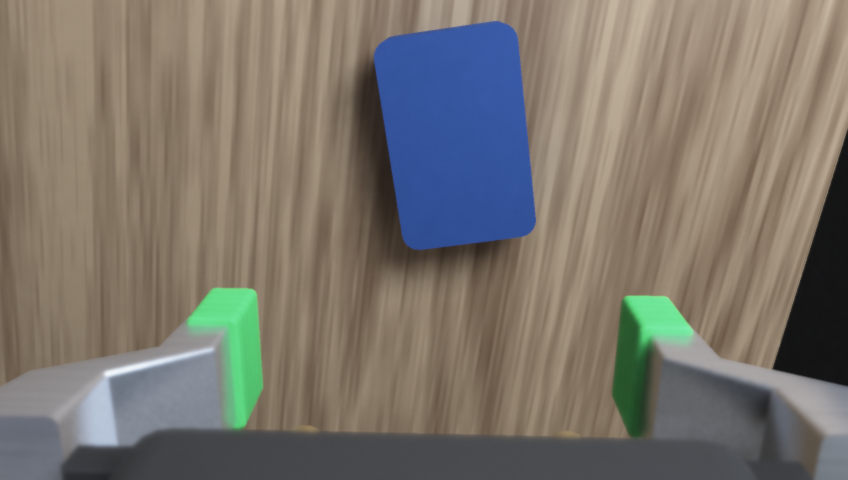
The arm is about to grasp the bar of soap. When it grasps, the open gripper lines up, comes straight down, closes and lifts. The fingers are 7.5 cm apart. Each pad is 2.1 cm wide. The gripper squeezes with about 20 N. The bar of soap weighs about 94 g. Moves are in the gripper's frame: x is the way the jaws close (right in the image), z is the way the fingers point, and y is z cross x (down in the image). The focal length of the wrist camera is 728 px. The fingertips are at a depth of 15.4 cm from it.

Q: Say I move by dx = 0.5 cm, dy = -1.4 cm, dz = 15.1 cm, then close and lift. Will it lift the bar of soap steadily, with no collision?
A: Yes.

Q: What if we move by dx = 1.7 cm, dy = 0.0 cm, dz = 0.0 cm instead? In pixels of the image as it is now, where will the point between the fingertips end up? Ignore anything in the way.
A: (519, 346)

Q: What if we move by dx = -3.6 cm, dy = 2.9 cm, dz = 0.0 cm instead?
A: (273, 459)

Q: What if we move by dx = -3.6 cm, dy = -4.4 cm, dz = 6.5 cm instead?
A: (312, 93)

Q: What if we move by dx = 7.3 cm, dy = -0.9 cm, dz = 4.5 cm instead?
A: (715, 243)

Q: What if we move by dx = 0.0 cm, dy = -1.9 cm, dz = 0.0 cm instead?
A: (438, 261)

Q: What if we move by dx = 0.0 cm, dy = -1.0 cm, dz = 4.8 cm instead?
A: (439, 231)

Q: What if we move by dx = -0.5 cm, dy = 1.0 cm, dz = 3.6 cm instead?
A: (420, 315)

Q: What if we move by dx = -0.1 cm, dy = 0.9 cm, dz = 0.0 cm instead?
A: (430, 383)
